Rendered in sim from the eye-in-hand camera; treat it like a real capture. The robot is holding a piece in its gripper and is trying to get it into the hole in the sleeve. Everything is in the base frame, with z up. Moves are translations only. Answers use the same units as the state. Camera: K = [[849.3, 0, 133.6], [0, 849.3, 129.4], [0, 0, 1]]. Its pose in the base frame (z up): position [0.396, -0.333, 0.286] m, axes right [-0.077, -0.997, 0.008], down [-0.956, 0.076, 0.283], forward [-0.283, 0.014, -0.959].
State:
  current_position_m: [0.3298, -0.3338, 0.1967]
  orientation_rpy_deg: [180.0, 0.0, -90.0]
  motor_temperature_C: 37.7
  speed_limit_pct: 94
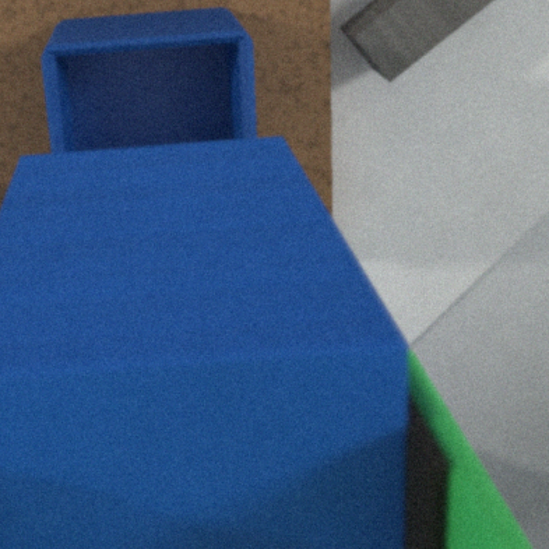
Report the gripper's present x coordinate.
0.3298 m
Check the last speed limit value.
94%
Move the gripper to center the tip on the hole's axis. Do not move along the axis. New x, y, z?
[0.3288, -0.3350, 0.1967]
